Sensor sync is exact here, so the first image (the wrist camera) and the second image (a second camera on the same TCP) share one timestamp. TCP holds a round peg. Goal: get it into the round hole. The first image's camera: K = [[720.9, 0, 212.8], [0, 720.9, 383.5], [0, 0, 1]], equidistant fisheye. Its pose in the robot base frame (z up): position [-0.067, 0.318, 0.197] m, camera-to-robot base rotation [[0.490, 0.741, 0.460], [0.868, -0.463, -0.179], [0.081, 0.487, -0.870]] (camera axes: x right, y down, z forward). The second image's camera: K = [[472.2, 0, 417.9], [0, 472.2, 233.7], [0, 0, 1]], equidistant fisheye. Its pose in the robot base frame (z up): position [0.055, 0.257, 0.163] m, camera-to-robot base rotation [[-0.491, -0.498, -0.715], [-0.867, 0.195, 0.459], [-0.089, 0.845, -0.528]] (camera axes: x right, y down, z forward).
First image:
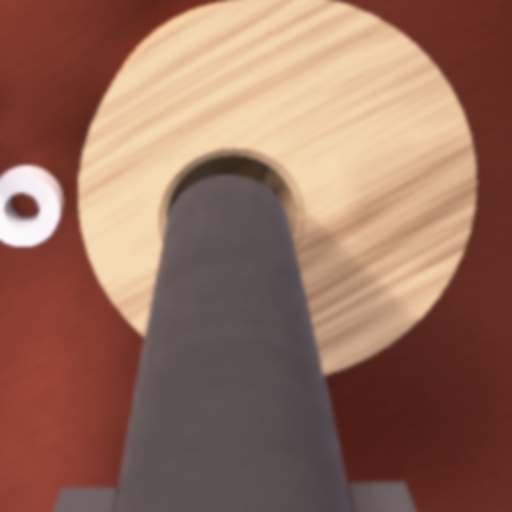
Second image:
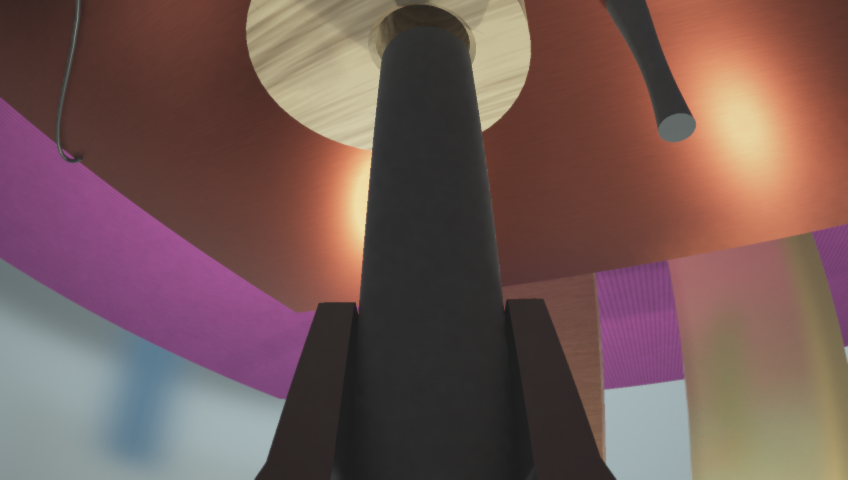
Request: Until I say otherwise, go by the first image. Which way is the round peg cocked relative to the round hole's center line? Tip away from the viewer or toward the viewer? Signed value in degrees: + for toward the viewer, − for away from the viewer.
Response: 3
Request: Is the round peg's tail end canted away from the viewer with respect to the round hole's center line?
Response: yes
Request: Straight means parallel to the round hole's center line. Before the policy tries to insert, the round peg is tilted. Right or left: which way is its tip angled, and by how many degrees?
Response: Right, 6 degrees
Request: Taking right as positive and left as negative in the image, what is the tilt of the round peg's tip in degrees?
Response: 6°
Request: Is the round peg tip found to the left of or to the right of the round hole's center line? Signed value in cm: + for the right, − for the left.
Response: -0.19
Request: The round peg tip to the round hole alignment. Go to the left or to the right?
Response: right
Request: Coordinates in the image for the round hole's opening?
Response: [232, 221]
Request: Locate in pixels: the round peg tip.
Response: [227, 231]
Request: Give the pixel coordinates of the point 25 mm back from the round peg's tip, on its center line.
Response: [228, 279]
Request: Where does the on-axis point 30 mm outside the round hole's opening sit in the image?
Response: [249, 264]
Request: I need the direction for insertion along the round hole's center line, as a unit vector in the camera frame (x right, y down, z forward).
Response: [-0.08, -0.49, 0.87]
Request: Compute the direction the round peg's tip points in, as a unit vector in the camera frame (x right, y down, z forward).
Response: [0.01, -0.56, 0.83]
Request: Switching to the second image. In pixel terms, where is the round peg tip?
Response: [426, 62]
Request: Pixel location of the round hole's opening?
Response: [421, 48]
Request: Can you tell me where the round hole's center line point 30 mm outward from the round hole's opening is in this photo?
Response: [412, 110]
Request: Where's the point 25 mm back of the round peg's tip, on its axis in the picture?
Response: [427, 112]
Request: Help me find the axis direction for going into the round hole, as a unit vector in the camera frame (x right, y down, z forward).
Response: [0.09, -0.84, 0.53]
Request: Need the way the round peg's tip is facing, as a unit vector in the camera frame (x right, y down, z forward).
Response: [0.00, -0.80, 0.60]
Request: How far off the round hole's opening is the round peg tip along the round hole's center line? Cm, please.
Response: 0.75 cm
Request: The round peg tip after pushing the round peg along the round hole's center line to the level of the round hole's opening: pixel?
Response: [427, 48]
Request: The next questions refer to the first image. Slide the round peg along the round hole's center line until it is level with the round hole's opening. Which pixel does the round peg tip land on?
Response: [224, 221]
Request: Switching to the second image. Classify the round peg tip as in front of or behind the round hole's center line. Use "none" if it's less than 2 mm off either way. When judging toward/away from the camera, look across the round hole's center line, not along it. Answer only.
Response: none
